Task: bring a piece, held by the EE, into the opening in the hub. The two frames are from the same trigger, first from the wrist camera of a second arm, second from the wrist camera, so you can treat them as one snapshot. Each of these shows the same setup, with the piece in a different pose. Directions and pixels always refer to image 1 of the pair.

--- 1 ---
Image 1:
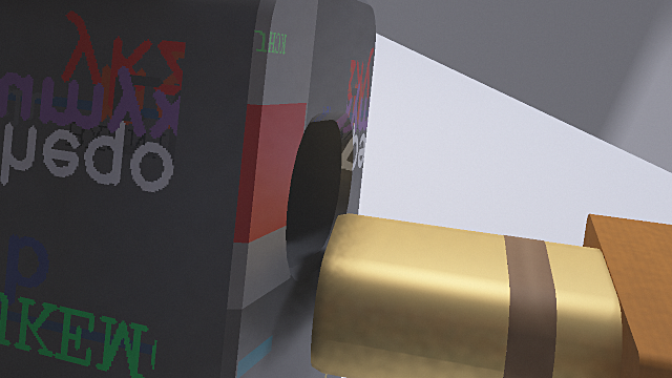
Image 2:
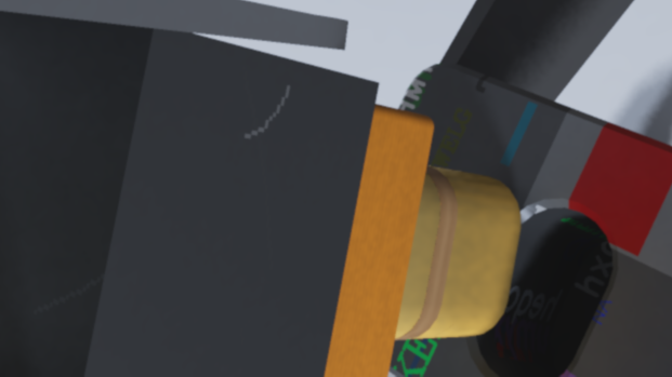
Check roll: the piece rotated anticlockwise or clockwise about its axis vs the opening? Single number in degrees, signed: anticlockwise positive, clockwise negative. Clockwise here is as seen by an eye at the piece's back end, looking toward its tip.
12
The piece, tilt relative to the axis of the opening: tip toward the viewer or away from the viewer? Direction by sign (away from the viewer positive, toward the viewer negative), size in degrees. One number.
-7
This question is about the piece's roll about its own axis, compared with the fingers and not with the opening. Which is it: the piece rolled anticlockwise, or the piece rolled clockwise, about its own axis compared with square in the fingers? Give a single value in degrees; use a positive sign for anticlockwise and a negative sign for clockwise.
0

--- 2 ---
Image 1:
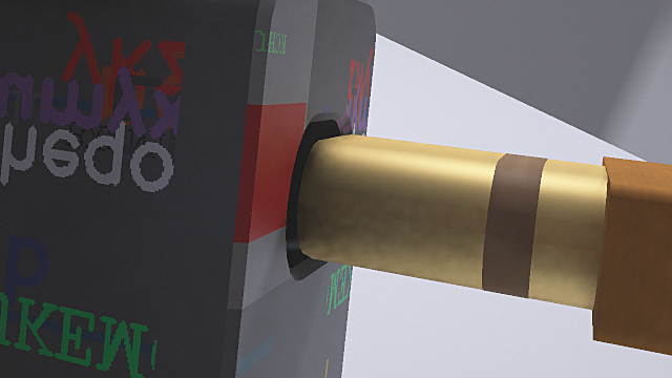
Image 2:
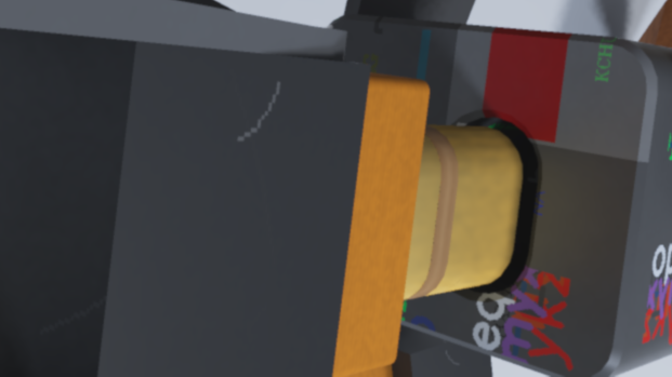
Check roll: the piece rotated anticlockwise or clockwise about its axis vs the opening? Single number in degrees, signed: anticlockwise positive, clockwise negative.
0
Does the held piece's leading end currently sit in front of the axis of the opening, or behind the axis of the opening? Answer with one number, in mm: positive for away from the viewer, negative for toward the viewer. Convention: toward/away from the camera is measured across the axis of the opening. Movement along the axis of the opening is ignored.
0.0
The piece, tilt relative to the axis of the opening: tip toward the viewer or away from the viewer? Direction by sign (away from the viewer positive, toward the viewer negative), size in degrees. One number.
0
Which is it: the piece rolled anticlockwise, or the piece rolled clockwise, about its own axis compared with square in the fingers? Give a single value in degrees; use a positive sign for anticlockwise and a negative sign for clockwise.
0

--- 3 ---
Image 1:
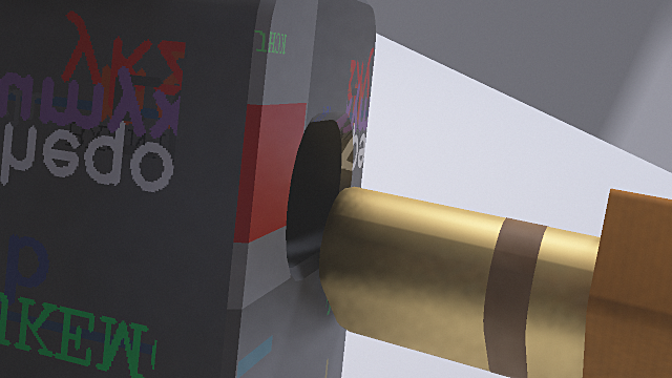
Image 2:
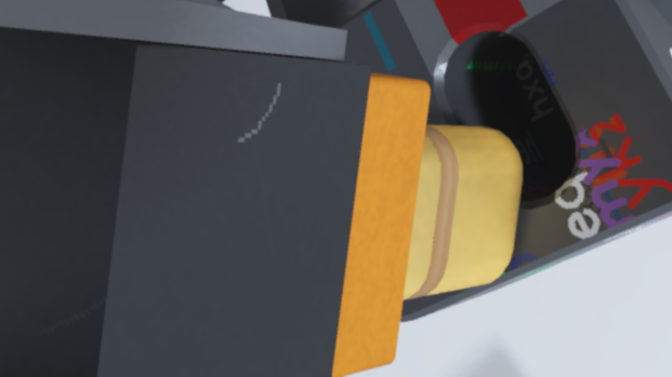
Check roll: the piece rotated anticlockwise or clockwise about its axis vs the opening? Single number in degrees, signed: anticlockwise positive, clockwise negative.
-35
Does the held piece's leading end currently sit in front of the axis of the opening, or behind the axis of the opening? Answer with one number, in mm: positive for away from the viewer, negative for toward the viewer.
8.6
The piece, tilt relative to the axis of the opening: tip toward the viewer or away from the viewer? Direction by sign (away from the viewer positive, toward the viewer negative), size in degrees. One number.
4
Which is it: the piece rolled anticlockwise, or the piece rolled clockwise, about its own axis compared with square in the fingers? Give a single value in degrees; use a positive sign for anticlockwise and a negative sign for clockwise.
0

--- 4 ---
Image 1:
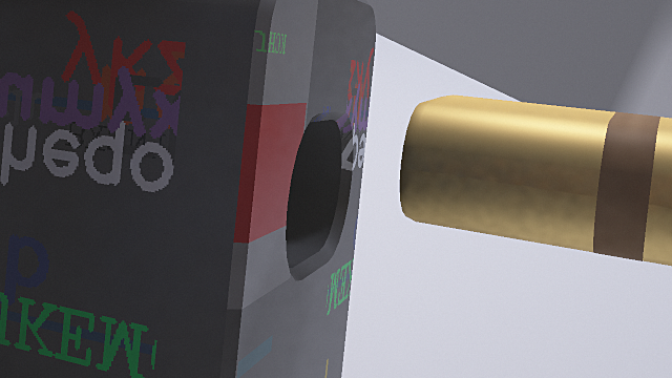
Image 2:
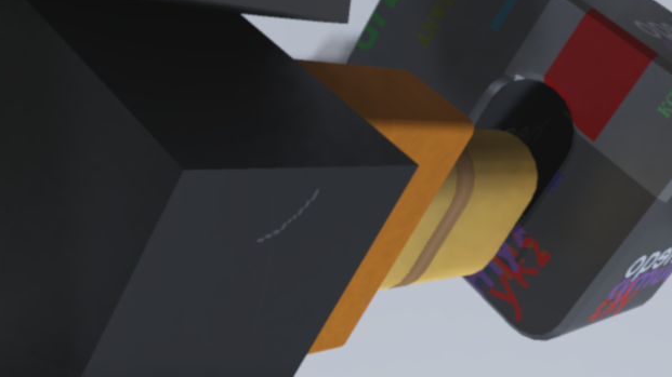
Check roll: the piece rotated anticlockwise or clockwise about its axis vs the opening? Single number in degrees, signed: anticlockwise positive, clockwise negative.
4
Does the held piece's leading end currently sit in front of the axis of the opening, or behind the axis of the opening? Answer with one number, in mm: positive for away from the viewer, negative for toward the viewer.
2.3
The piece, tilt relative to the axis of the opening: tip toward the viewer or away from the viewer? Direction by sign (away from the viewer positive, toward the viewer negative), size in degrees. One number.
4
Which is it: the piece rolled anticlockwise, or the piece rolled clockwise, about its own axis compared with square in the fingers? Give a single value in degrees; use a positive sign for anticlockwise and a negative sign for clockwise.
-26
